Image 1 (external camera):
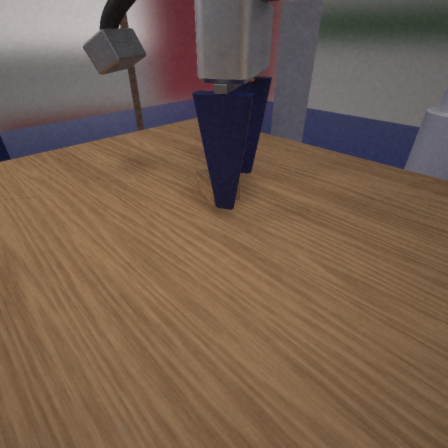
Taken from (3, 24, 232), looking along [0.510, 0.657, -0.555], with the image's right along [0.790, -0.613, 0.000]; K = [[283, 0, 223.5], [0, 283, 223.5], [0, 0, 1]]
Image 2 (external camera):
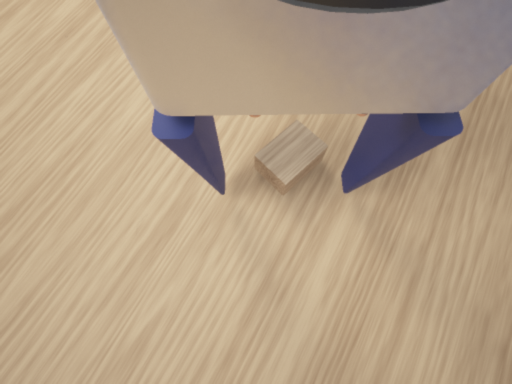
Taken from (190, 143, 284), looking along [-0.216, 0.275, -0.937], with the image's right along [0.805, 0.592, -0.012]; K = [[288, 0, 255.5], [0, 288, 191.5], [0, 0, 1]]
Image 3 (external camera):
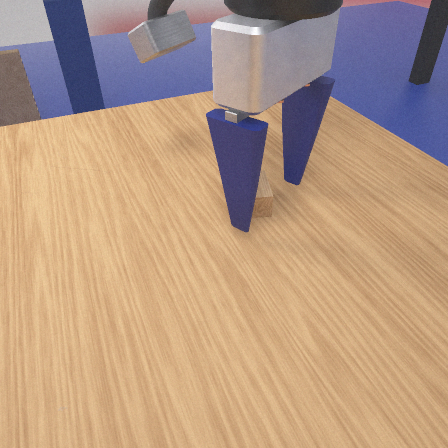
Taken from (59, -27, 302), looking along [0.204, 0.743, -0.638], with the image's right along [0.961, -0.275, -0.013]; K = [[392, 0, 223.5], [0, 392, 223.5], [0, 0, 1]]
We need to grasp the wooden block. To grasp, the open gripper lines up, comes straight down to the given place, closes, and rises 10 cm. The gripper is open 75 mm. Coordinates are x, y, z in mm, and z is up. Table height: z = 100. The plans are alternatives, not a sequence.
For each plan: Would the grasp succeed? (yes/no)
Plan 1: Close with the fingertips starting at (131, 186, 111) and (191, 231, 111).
no
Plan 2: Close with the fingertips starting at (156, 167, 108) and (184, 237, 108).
no
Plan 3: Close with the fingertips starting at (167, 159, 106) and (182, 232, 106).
no
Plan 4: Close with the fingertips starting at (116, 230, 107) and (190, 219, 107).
yes
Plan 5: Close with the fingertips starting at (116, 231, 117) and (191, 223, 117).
yes
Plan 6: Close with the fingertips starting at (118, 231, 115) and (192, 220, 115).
yes
